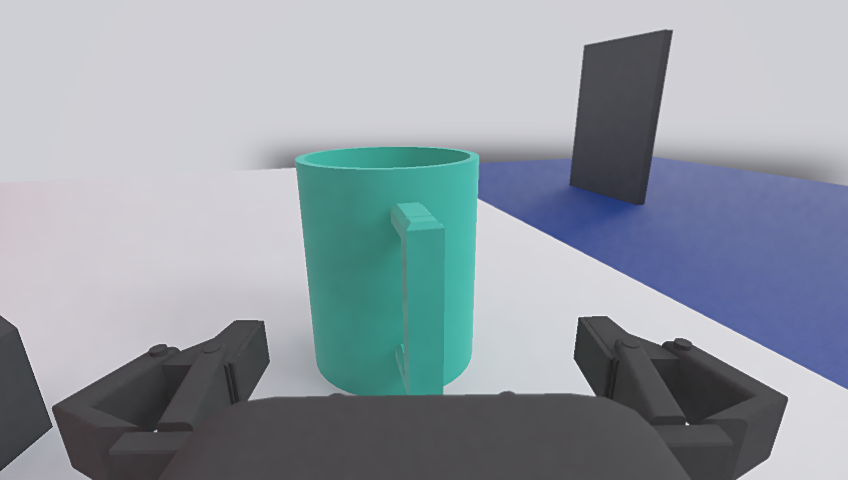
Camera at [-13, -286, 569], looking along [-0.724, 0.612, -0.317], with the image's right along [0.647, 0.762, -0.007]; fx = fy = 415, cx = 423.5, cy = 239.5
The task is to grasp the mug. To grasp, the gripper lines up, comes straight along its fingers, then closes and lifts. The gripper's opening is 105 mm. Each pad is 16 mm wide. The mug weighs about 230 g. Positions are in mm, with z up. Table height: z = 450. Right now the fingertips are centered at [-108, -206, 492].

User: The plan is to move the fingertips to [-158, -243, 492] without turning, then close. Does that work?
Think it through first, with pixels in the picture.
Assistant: Open fingertips: [118, 320] and [401, 317]
Their height above the table: 42 mm
Way in: a finger hits the mug at [408, 326].
Answer: No.
